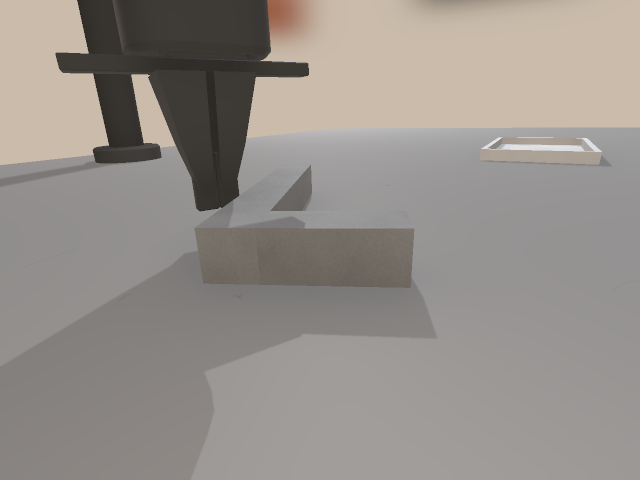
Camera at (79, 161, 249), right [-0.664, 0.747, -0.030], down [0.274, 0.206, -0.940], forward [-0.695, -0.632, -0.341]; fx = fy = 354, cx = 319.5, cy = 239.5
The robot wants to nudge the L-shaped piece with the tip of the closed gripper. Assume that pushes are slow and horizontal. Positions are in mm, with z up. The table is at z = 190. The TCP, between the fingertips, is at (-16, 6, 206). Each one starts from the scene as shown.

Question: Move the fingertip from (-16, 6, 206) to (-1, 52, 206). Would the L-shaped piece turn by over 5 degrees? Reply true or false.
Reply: true

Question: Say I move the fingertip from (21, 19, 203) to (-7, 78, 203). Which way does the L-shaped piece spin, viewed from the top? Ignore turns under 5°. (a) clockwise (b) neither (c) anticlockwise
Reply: c

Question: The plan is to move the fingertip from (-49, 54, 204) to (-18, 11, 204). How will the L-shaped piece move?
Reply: It slides, and turns clockwise by about 25° (seen from above).

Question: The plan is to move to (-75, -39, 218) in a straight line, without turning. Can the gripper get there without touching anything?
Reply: Yes

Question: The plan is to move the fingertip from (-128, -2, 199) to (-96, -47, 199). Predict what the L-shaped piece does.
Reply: It slides, and turns counterclockwise by about 20° (seen from above).

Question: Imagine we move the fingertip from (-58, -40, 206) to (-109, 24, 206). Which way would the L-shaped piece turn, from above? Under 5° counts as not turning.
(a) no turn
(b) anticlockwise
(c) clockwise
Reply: c
